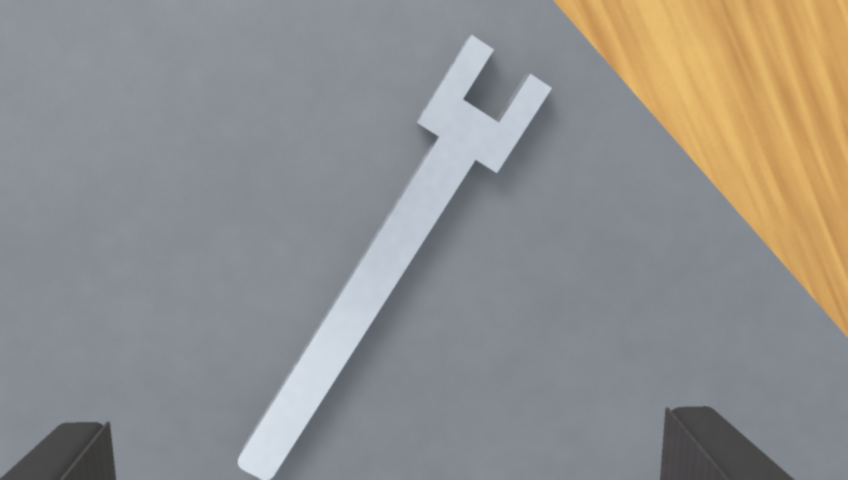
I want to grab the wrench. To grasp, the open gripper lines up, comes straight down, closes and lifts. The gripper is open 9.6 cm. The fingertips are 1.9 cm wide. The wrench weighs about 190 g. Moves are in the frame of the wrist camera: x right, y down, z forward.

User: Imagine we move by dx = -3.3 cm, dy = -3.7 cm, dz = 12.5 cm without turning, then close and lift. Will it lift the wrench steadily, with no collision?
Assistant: Yes.

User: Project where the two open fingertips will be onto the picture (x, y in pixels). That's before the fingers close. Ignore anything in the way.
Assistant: (173, 249) and (450, 245)

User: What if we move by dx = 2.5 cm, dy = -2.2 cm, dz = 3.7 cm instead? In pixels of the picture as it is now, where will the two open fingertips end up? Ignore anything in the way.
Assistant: (298, 322) and (717, 314)

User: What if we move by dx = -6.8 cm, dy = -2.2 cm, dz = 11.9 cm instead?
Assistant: (65, 293) and (350, 288)
